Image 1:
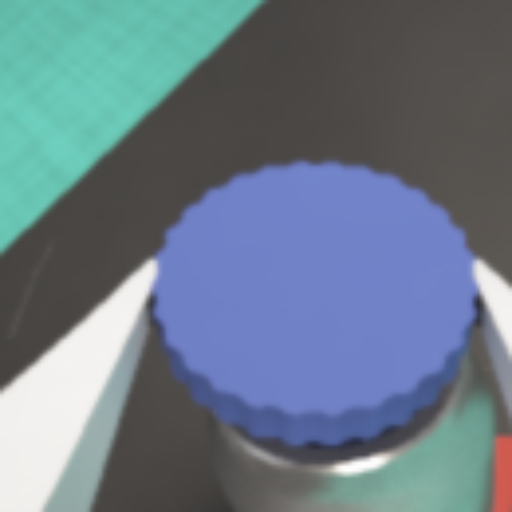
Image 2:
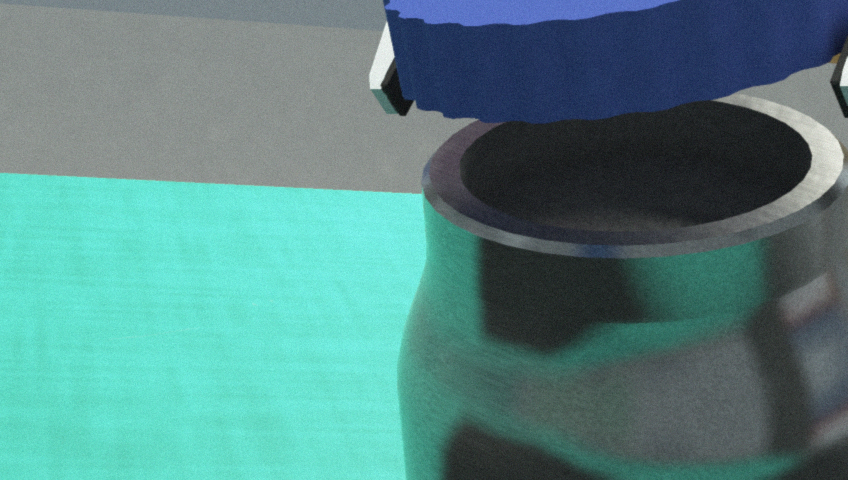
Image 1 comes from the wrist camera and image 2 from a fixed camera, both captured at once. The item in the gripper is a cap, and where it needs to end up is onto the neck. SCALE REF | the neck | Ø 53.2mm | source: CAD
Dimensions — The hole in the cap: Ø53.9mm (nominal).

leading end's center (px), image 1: [315, 310]
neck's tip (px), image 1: [334, 355]
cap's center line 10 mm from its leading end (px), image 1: [315, 279]
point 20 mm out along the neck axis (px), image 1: [320, 298]
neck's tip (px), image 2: [633, 157]
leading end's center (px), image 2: [639, 41]
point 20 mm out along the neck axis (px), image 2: [628, 3]
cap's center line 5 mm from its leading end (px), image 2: [633, 1]
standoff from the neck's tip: 15.6 mm
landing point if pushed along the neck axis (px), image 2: [643, 160]
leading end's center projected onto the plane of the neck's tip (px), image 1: [326, 354]
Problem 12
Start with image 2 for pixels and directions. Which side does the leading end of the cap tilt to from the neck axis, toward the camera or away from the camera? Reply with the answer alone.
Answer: toward
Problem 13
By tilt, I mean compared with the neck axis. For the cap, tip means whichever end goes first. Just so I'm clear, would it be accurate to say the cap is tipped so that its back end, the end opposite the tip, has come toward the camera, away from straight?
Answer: No
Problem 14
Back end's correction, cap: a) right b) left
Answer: a
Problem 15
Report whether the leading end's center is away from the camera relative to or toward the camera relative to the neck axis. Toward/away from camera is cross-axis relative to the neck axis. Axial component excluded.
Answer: toward
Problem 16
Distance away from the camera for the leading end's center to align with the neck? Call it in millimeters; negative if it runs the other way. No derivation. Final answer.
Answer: 1.1
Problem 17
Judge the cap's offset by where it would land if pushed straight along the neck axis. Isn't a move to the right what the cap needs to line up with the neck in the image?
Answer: No
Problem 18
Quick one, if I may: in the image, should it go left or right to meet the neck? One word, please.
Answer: left
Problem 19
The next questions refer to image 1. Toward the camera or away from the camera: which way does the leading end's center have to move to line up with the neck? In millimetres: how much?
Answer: toward, 0.7 mm
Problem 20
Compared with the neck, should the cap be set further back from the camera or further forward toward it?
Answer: Further forward
